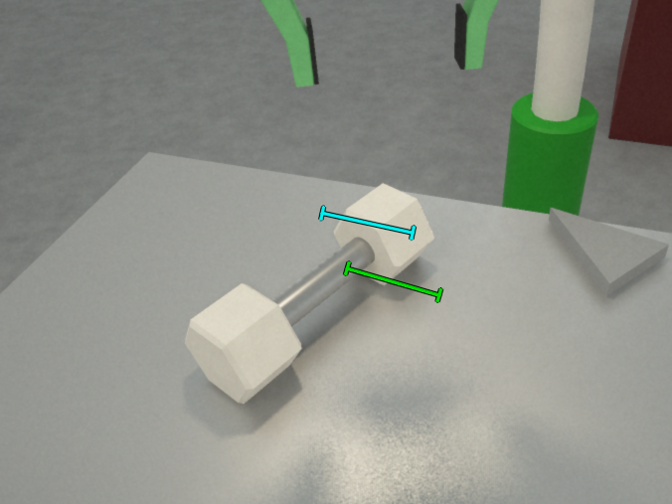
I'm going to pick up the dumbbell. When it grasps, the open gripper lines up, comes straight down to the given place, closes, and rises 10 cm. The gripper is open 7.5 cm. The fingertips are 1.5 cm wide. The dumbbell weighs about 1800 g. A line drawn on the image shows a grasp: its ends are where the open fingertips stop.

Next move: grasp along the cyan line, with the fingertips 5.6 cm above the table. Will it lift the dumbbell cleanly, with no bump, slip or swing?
No
